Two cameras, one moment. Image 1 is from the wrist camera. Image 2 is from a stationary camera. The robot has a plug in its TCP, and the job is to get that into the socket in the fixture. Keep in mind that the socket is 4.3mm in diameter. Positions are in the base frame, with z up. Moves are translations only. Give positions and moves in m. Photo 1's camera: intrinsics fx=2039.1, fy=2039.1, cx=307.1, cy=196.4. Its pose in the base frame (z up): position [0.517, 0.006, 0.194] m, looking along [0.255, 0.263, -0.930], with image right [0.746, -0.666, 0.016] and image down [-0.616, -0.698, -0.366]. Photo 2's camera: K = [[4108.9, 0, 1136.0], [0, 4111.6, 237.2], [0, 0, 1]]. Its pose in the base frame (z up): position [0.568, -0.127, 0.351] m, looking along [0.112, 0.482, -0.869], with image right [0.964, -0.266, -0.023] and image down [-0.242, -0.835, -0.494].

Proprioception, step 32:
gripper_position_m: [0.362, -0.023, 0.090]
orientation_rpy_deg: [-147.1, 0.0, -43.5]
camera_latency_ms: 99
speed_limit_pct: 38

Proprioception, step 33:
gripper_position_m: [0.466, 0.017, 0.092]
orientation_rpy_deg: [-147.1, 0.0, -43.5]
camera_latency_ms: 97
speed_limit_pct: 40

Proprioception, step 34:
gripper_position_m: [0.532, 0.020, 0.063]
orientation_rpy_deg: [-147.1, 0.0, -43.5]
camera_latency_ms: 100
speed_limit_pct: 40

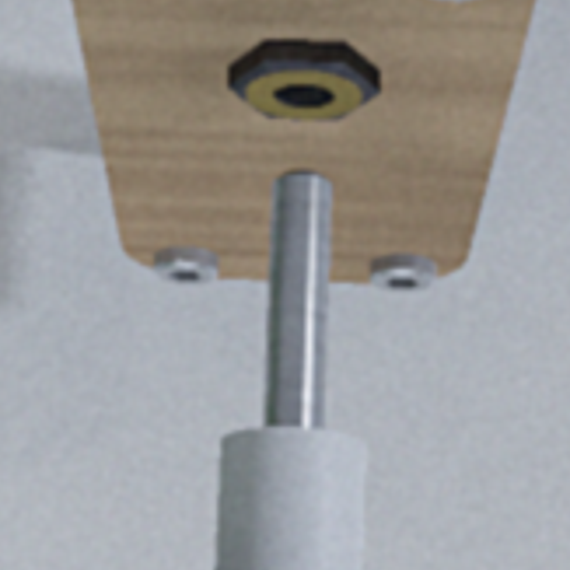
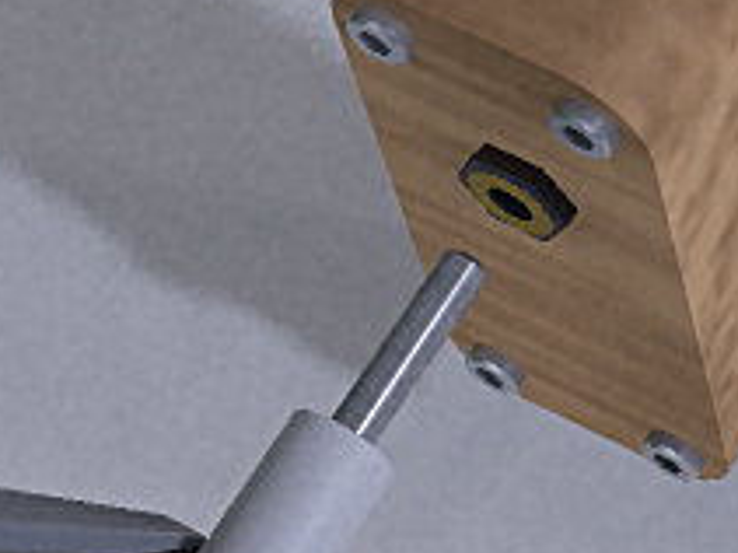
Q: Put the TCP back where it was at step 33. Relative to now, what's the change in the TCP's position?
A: [-0.066, -0.003, 0.029]

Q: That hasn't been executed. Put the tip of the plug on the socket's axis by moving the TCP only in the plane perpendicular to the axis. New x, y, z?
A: [0.532, 0.020, 0.062]
